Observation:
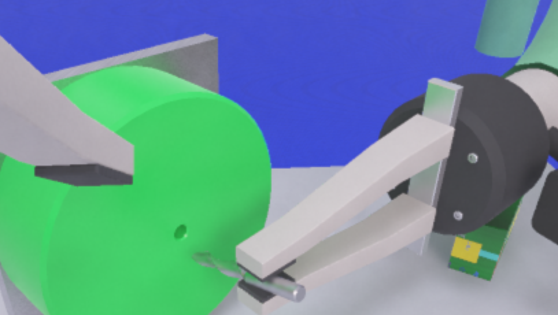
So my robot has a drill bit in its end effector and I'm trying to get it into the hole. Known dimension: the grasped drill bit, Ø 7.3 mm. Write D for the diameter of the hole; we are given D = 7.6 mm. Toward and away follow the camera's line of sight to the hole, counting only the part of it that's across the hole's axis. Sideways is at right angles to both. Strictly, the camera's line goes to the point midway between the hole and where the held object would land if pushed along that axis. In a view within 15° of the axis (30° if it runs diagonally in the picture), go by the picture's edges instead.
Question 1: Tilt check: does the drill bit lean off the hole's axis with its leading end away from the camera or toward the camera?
Away
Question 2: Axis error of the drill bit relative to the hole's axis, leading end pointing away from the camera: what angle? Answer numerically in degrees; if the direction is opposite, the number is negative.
10
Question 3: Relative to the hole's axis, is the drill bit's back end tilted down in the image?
No
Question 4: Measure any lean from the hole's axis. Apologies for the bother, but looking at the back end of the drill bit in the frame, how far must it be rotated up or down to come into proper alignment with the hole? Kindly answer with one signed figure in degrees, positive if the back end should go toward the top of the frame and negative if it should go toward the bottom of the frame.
-9°
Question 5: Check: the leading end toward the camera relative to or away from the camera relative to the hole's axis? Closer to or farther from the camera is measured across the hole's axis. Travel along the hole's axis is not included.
Away
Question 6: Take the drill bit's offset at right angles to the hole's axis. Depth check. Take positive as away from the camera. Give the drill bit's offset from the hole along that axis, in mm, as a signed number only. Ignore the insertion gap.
+6.6
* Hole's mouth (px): [181, 232]
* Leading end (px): [197, 255]
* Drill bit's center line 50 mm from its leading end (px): [273, 284]
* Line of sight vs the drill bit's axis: 42°
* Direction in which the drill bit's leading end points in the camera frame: [-0.68, -0.24, 0.70]
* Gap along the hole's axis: 10.3 mm
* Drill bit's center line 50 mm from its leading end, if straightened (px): [274, 307]
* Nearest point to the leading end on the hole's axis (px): [195, 242]
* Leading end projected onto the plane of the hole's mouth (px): [183, 245]
